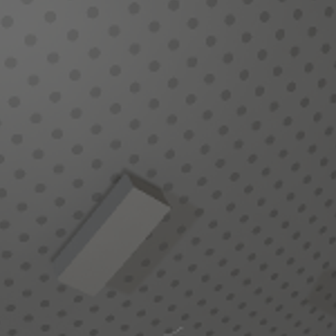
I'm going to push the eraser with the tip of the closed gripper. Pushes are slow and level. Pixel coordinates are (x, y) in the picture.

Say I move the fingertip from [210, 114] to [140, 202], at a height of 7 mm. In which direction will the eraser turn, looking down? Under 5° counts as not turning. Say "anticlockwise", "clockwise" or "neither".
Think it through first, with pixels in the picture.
In the picture, it goes mostly down.
The center of mass is at [110, 236].
The push's line passes through the center of mass.
Pushing down, through the center of mass, slides it with almost no turn.
Answer: neither
